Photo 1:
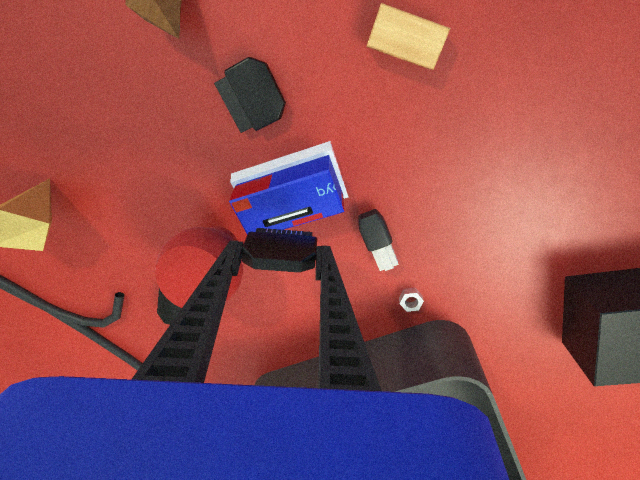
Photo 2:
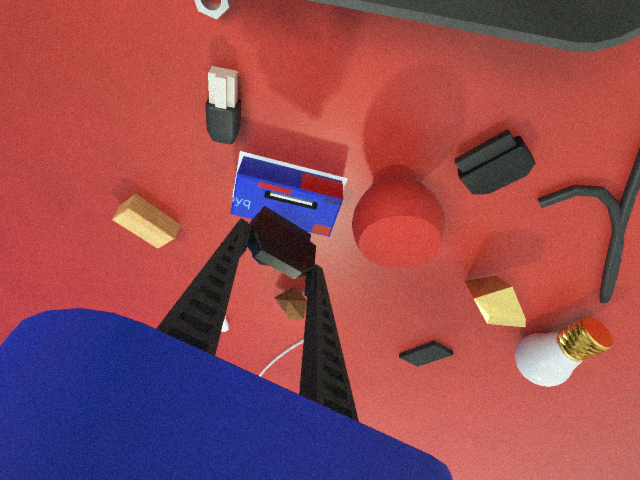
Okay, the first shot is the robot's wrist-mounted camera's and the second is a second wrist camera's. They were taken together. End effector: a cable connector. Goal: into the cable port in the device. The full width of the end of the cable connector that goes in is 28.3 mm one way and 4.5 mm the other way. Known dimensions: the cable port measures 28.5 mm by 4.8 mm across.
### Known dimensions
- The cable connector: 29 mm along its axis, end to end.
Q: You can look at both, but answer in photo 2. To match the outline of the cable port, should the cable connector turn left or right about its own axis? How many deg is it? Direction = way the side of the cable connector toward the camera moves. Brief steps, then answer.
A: Across its leading end, its midline runs from (262, 208) to (308, 236)
Matched to the cable port, that would run from (257, 216) to (313, 229)
So it's rolled about 23° right
Answer: left, 23 degrees
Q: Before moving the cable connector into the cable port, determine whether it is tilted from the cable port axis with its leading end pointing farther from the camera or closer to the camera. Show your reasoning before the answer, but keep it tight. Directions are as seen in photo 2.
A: If it were straight, the cable connector would be seen about 37° from end-on
It's seen about 41° from end-on
Its rear end leans 41 - 37 = 4° farther from the camera, so its leading end points closer to the camera
Answer: closer
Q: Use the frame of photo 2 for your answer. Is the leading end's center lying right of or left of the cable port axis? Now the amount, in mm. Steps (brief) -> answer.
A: Leading end at (286, 222), cable port at (291, 200)
Gap along the axis ≈ 18.6 mm
Pushed straight in, it lands at (289, 202)
Its miss has a component of 1.7 px left
Scale that way ≈ 1.9 px/mm
Offset = 1.7 / 1.9 = 0.9 mm
Answer: left, 0.9 mm
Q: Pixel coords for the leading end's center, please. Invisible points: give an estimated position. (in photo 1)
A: (284, 233)
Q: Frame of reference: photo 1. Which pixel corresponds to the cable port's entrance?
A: (287, 217)
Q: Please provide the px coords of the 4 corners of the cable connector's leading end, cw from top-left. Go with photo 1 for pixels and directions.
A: (256, 227), (312, 231), (312, 239), (256, 235)
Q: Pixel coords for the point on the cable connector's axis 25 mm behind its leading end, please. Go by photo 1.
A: (278, 260)
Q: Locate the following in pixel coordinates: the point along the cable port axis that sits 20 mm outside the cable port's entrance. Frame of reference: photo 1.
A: (283, 237)
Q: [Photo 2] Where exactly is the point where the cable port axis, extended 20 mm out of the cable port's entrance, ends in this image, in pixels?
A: (288, 222)
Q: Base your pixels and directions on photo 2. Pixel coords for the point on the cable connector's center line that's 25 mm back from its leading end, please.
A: (279, 258)
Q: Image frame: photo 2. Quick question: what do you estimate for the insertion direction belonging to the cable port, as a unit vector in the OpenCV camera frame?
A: [0.02, -0.62, 0.78]
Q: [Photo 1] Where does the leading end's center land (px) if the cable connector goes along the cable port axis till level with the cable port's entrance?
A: (287, 214)
